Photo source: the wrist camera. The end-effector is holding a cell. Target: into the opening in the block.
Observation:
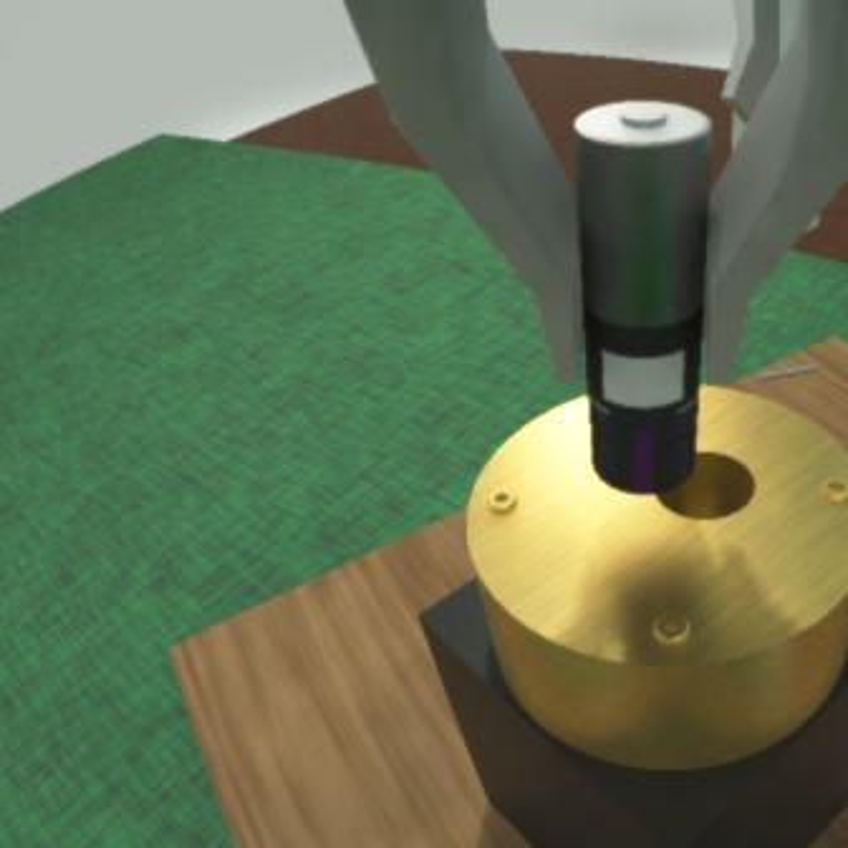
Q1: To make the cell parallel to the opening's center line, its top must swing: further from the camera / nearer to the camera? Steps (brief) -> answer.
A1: If it were straight, the cell would be seen about 50° from end-on
It's seen about 47° from end-on
Its top leans 50 - 47 = 3° nearer to the camera, so its bottom points further from the camera
So: Further
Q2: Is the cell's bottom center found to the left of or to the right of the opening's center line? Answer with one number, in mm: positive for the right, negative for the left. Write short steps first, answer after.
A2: Bottom at (643, 460), opening at (704, 484)
Gap along the axis ≈ 15.0 mm
Pushed straight in, it lands at (645, 514)
Its miss has a component of 58.8 px to the left
Scale that way ≈ 4.63 px/mm
Offset = 58.8 / 4.63 = 12.7 mm
So: -12.7
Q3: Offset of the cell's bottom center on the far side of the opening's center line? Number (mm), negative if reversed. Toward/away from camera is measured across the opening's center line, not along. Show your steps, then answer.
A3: Bottom at (643, 460), opening at (704, 484)
Gap along the axis ≈ 15.0 mm
Pushed straight in, it lands at (645, 514)
Its miss has a component of 29.7 px nearer to the camera
Scale that way ≈ 3.12 px/mm
Offset = 29.7 / 3.12 = 9.5 mm
So: -9.5
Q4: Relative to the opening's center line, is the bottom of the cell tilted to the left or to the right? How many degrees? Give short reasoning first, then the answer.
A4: Bottom at (643, 460)
50 mm back along its center line: (643, 235)
If it were straight, that would be at (633, 228)
The difference has a component of 10.1 px to the right
At about 6.05 px/mm, that's 10.1 / 6.05 = 1.7 mm
Its top leans asin(1.7 / 50) = 2° that way, so its bottom points to the left
So: Left, 2°
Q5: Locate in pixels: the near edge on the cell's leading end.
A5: (642, 497)
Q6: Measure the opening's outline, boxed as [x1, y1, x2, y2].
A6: [652, 451, 755, 519]
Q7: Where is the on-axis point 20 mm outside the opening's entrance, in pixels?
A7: (705, 411)
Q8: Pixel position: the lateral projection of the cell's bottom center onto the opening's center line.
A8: (705, 430)
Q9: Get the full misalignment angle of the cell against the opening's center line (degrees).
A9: 3°
